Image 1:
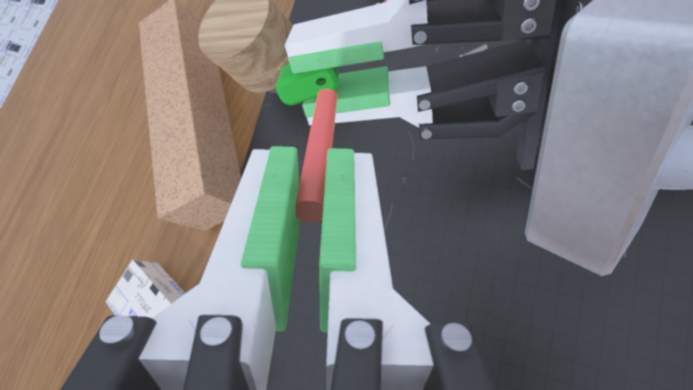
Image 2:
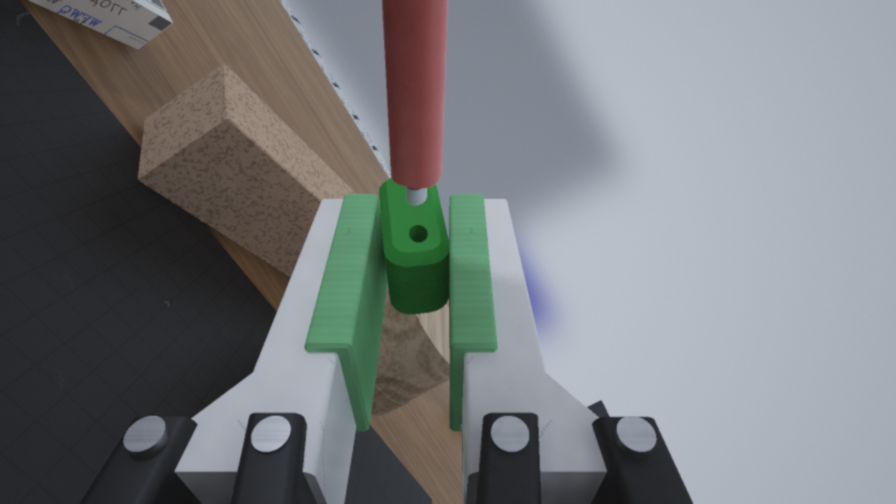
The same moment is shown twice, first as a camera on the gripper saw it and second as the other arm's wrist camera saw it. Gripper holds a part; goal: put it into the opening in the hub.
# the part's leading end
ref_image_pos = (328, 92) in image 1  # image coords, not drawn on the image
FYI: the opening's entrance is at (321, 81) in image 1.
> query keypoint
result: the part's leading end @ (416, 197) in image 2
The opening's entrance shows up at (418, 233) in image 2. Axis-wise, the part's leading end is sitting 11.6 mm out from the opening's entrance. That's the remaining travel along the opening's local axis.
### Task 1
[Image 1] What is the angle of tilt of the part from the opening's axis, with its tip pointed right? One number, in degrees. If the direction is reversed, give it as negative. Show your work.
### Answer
Tip at (328, 92)
50 mm back along its center line: (316, 170)
If it were straight, that would be at (321, 173)
The difference has a component of 5.7 px left
At about 3.39 px/mm, that's 5.7 / 3.39 = 1.7 mm
Its tail end leans asin(1.7 / 50) = 2° that way, so its tip points right
So: 2
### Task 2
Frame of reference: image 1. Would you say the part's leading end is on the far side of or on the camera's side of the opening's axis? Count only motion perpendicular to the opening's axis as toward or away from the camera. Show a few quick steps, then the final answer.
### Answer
Image 1: tip at (328, 92), opening at (321, 81)
Image 2: tip at (416, 197), opening at (418, 233)
Let g be the gap along the axis, d the offset away from image 1's camera, and s the offset to the right in image 1
s ≈ 3.3 mm
In image 1 it looks 3.8 mm out along the axis: 0.44 g + 0.9 d - 0.02 s = 3.8
In image 2 it looks 5.9 mm out along the axis: 0.72 g + 0.27 d - 0.63 s = 5.9
Solving: g = 11.6 mm, d = -1.4 mm
So: Camera's side
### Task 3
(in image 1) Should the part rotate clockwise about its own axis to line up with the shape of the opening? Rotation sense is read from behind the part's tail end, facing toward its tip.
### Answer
No
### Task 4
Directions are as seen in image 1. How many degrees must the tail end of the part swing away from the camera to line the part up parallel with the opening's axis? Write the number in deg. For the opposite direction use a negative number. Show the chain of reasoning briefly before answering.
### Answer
If it were straight, the part would be seen about 28° from end-on
It's seen about 26° from end-on
Its tail end leans 28 - 26 = 2° towards the camera, so its tip points away from the camera
So: 2
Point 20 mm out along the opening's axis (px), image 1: (318, 105)
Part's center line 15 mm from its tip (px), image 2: (416, 114)
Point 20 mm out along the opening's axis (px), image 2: (413, 141)
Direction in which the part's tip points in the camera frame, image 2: [-0.04, 0.72, 0.70]
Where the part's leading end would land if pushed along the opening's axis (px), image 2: (419, 247)
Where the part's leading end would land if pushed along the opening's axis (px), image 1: (329, 79)
